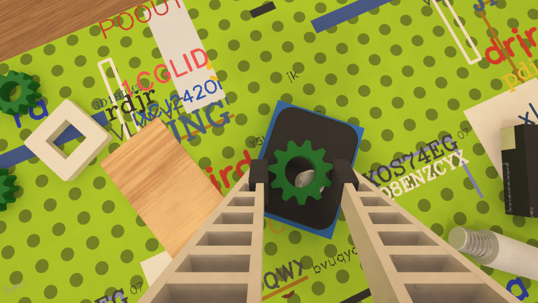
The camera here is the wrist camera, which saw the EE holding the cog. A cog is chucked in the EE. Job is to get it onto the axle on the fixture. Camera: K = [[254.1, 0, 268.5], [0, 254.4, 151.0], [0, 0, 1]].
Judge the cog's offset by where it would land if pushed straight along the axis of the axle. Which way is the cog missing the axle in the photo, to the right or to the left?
It's missing it to the left.
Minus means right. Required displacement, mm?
-7 mm
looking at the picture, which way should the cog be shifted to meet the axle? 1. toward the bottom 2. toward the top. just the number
1
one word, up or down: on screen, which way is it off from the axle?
up
